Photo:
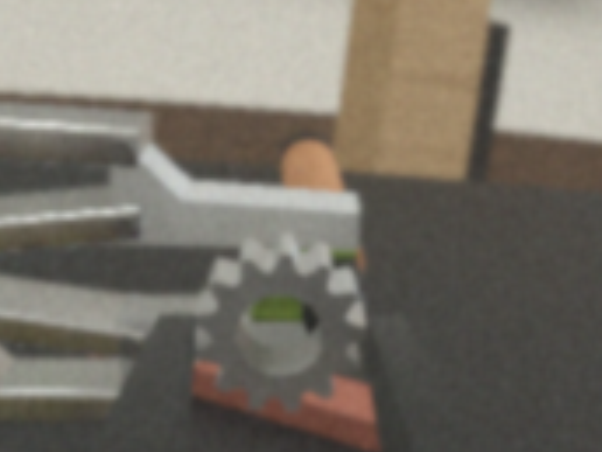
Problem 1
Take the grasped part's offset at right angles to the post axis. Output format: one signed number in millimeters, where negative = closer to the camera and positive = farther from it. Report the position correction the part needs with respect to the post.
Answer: 3.4
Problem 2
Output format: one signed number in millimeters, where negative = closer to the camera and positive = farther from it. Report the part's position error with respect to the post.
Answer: -3.4
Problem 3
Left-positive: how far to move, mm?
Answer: -10.1 mm
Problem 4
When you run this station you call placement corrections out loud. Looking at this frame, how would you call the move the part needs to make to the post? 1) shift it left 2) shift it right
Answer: 2
